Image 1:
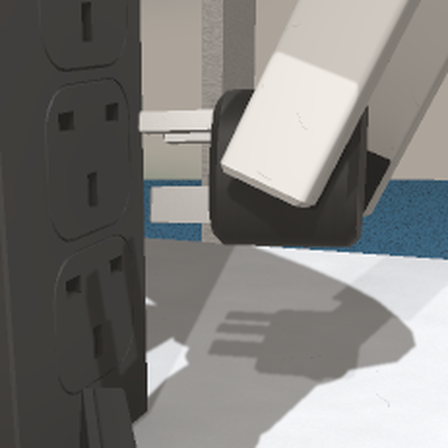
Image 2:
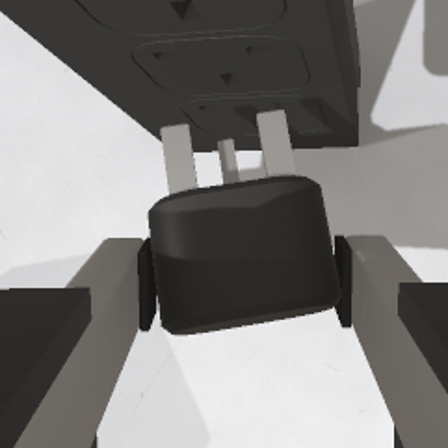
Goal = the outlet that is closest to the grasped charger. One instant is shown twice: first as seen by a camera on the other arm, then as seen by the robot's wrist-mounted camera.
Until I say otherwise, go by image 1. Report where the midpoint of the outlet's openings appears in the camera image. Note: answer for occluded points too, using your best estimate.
(91, 158)

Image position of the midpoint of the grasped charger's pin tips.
(152, 171)

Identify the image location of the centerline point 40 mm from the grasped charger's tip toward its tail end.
(337, 169)

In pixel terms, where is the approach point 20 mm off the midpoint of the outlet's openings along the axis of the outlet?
(169, 160)

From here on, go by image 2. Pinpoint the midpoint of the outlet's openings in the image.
(224, 68)

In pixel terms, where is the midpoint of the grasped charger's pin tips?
(224, 134)

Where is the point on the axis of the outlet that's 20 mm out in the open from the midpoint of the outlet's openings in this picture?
(221, 147)

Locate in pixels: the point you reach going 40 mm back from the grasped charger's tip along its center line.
(250, 298)

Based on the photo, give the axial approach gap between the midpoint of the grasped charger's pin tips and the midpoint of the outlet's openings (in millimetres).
15.9 mm

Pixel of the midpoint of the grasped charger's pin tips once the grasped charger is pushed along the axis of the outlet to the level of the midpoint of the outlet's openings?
(226, 72)

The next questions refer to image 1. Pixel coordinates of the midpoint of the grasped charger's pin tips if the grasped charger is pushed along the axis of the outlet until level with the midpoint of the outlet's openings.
(91, 169)

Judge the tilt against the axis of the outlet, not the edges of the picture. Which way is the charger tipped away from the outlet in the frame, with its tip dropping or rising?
dropping

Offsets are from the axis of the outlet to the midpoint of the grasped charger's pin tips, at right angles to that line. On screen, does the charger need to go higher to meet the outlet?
Yes

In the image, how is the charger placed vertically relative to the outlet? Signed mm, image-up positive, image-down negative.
-2.5 mm

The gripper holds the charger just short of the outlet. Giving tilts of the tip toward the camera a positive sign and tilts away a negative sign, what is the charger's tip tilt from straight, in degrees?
+11°

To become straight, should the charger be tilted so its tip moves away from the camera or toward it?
It should be tilted so its tip moves away from the camera.

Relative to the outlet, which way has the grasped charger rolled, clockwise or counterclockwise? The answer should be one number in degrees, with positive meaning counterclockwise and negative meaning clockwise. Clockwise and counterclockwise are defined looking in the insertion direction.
-12
